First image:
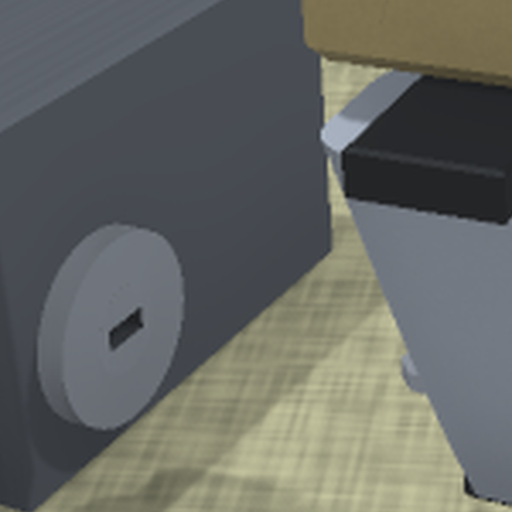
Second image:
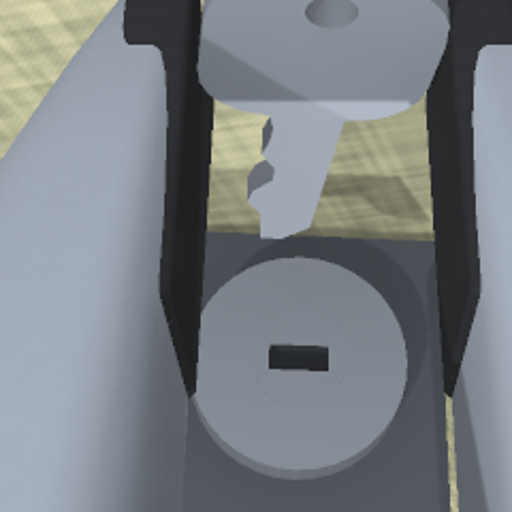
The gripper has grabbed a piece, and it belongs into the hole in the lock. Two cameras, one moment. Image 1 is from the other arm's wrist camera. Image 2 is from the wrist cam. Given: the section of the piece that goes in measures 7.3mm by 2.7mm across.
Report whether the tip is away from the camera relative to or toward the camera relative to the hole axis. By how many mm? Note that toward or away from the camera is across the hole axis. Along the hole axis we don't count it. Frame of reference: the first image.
Away, 2.5 mm
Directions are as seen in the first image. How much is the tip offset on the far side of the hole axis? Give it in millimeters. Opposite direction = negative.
+2.5
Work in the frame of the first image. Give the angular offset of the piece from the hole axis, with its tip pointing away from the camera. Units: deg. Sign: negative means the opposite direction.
+4
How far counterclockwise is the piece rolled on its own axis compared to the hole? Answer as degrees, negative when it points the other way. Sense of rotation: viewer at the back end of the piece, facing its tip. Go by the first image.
+1
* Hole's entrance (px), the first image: (125, 329)
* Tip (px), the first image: (405, 363)
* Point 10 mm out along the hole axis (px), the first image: (182, 343)
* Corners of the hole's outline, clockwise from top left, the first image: (108, 332), (140, 306), (143, 326), (110, 352)
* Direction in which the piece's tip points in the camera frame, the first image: [-0.84, -0.18, 0.51]
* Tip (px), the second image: (270, 226)
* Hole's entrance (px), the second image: (298, 357)
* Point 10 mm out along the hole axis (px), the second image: (302, 329)
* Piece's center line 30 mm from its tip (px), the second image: (312, 64)
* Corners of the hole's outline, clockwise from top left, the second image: (269, 344), (328, 346), (328, 371), (268, 369)
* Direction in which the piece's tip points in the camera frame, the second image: [-0.15, 0.57, 0.81]
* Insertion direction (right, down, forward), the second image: [-0.06, 0.58, 0.81]
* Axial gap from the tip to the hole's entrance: 44.1 mm
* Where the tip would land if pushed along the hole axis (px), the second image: (261, 374)
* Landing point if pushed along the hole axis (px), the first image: (143, 299)
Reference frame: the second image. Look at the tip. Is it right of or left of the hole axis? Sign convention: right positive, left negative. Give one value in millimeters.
-4.8
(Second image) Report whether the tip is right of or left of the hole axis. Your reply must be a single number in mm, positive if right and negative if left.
-4.8
